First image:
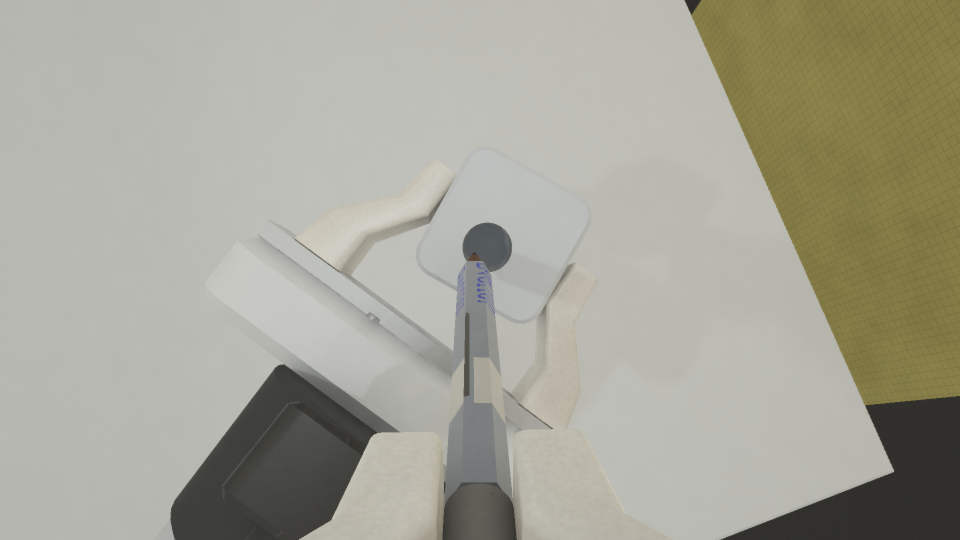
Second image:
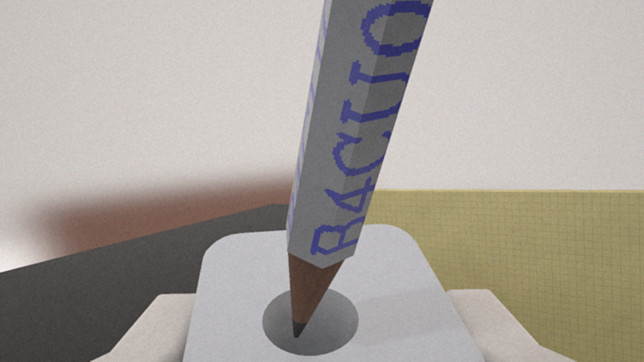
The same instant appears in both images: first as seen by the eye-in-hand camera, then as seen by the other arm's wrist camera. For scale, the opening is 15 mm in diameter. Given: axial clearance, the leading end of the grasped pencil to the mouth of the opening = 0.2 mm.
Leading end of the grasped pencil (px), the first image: (474, 253)
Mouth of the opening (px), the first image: (487, 247)
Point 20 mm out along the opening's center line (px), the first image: (487, 249)
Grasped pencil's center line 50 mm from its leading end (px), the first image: (475, 317)
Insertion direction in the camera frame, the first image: [0.01, -0.06, 1.00]
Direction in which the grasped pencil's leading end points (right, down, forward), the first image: [-0.01, -0.31, 0.95]
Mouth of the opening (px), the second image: (310, 317)
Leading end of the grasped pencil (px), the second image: (296, 335)
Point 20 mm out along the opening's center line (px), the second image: (309, 204)
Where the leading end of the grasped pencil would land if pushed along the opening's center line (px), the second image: (296, 336)
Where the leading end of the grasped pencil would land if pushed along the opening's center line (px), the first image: (474, 253)
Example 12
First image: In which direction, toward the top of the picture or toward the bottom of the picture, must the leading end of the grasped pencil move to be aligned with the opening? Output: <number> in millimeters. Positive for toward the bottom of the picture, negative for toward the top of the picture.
-2
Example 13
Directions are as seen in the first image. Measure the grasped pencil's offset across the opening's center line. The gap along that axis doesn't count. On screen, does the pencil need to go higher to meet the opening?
Yes
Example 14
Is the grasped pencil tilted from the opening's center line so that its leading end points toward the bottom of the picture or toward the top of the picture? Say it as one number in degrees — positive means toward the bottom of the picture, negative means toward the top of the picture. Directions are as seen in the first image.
-15
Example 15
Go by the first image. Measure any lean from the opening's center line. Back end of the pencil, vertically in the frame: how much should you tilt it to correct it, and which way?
15°, up
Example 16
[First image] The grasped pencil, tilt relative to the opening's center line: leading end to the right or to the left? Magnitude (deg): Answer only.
Left, 1°
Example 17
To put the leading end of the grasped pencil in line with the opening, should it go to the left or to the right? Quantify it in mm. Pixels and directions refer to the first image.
Right, 4 mm
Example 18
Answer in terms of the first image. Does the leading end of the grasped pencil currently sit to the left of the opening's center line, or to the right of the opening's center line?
Left
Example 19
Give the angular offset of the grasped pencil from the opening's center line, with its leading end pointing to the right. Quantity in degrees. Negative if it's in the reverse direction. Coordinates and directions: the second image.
-9
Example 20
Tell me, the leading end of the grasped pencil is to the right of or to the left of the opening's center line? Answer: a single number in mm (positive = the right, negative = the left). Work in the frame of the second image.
-2
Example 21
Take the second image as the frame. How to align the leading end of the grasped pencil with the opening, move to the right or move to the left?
Right
